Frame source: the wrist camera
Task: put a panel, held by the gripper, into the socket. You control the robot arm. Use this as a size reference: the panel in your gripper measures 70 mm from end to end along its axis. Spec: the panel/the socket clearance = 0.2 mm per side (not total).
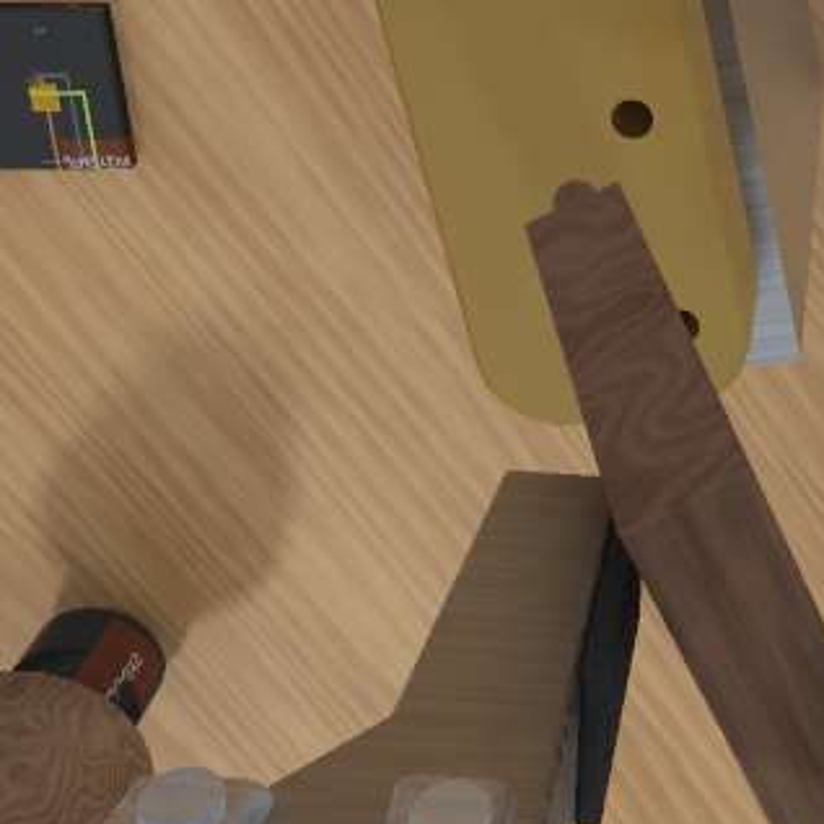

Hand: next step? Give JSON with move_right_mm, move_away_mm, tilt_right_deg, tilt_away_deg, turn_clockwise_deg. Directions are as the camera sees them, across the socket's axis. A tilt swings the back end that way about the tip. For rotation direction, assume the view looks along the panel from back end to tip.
{"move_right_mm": 0.4, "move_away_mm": 2.6, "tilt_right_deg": -16, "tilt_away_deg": 8, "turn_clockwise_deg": 11}
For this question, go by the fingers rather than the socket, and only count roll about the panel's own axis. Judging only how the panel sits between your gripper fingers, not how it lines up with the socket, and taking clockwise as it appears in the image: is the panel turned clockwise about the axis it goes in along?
No
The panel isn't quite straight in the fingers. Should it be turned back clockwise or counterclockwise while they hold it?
It should be turned back clockwise, 26 degrees.
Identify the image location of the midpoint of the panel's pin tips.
(628, 309)
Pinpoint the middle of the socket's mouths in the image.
(656, 225)
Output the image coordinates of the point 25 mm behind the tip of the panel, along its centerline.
(672, 418)
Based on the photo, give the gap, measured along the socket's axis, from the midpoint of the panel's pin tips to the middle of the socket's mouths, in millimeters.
26.9 mm
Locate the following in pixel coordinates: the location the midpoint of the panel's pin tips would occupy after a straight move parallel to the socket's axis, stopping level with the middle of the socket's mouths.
(658, 206)
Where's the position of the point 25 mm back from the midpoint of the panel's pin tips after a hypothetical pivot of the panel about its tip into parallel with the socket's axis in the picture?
(590, 435)
